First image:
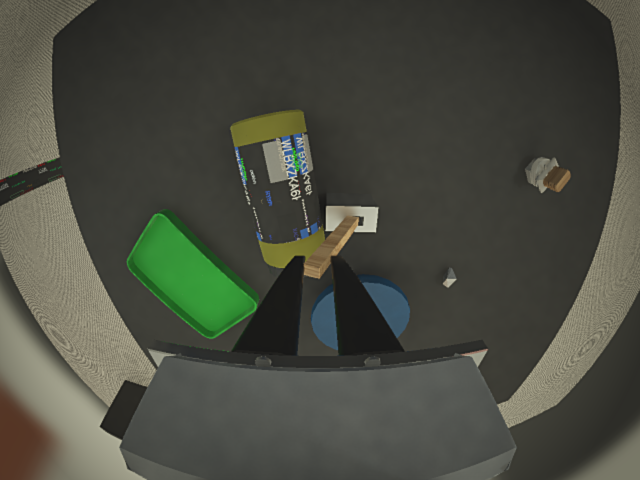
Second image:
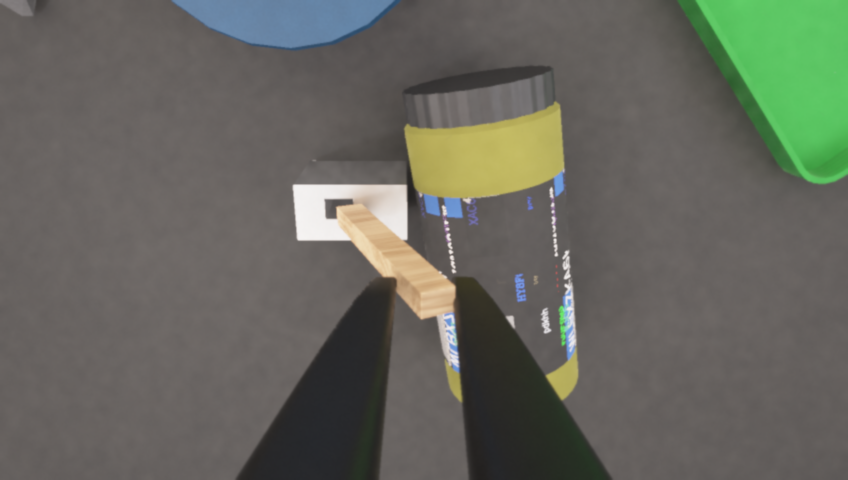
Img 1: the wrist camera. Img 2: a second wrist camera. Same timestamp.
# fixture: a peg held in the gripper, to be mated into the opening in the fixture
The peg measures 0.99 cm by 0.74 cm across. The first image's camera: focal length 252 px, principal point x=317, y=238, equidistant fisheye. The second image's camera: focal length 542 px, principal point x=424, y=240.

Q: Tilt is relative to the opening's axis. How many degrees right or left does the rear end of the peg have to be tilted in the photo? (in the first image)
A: 21° right.
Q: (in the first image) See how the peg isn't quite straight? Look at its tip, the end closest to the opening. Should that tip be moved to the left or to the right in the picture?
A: Left
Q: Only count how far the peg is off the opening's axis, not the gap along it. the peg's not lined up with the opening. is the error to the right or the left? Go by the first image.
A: to the left
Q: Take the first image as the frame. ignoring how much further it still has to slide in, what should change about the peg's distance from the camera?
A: make it farther
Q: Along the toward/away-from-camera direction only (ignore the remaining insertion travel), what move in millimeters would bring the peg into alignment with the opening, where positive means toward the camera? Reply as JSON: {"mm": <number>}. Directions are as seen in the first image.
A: {"mm": -2.6}
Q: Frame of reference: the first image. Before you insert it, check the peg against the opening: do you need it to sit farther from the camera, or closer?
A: Farther
